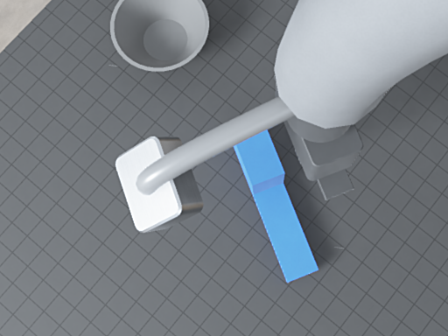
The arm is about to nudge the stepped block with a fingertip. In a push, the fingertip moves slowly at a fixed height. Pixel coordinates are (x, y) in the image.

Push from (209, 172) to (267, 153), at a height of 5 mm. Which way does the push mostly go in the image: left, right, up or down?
right

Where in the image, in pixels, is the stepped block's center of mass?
(264, 177)

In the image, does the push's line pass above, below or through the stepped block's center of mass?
Above it

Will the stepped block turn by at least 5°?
Yes
